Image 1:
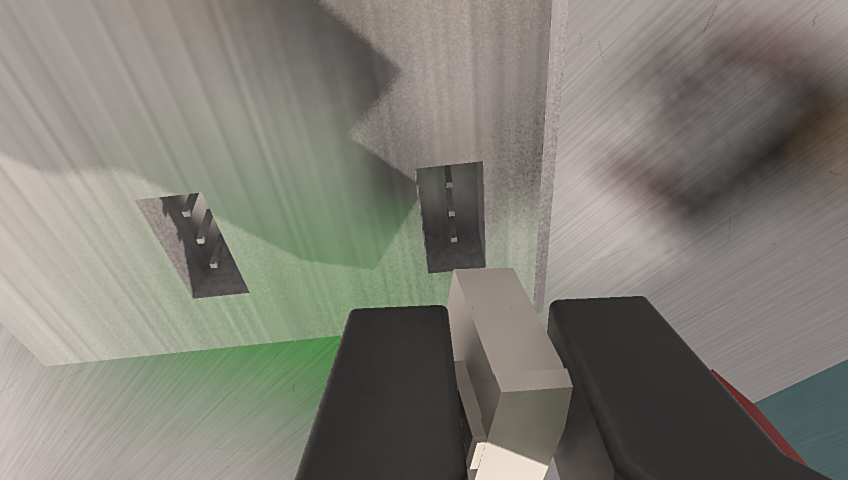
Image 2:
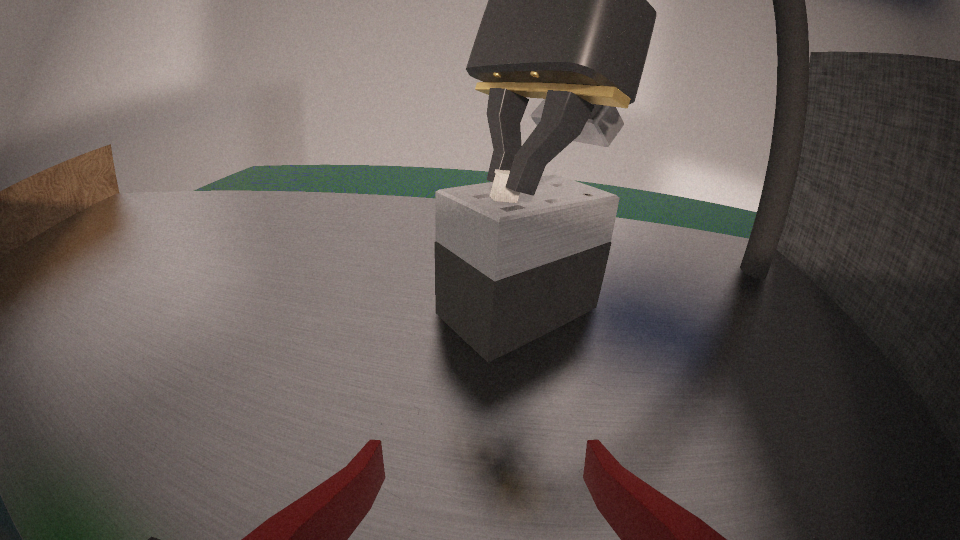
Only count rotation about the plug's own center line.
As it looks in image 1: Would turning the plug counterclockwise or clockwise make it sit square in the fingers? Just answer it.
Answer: counterclockwise
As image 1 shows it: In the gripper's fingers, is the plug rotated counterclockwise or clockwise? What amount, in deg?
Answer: clockwise, 9°
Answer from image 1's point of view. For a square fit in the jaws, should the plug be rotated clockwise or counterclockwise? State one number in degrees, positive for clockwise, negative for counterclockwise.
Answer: -9
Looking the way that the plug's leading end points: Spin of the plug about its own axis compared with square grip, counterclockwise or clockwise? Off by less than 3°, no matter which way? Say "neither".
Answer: clockwise
